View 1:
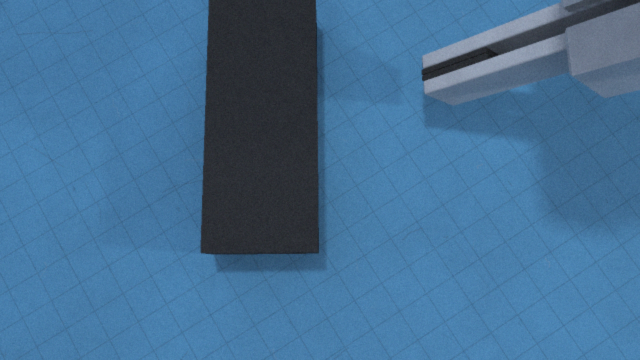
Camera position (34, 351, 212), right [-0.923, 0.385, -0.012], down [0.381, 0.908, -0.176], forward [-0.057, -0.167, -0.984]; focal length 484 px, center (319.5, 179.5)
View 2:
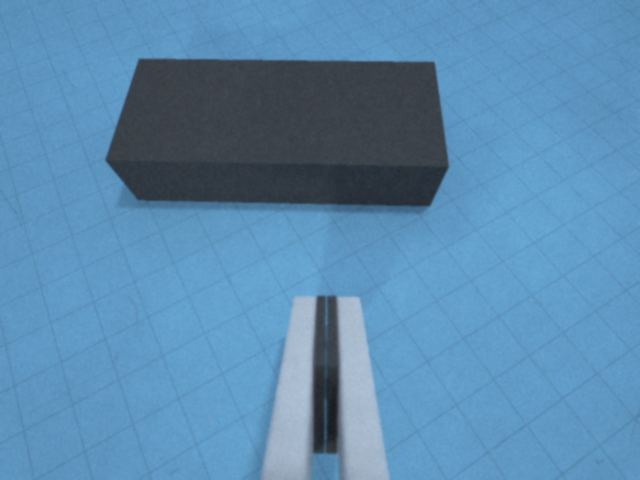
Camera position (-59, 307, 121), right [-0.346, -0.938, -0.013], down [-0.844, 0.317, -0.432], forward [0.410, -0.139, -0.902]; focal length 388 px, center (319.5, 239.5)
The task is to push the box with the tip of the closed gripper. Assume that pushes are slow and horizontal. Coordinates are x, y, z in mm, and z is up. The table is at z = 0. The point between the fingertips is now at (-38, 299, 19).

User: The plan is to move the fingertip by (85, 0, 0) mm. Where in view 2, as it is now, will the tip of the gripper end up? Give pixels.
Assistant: (242, 104)

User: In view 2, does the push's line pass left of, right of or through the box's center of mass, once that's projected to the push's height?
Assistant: Left of it

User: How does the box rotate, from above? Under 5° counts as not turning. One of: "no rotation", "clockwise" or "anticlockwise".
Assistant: clockwise
